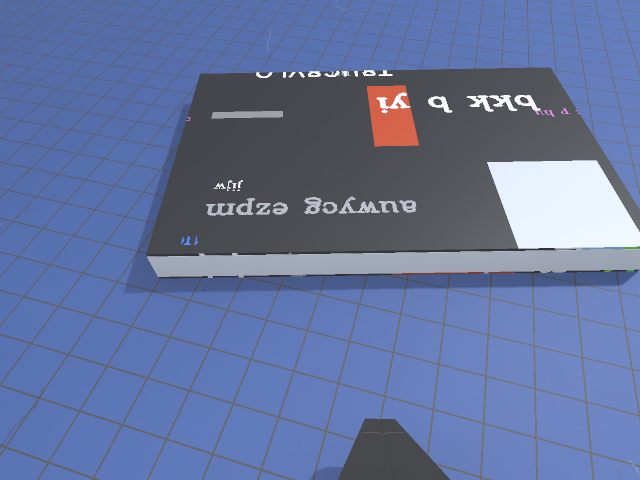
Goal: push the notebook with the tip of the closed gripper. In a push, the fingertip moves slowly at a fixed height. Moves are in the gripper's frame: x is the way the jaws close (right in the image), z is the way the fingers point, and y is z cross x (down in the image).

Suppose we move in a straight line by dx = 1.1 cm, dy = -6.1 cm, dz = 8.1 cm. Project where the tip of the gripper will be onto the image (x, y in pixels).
(388, 129)

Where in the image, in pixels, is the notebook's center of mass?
(384, 156)

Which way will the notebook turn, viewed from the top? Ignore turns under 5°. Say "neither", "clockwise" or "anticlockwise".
neither

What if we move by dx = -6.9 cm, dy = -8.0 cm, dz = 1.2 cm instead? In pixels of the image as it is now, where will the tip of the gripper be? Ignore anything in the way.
(9, 30)

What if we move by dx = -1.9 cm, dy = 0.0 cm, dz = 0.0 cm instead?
(286, 445)

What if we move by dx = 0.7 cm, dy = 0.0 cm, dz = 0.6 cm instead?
(408, 428)
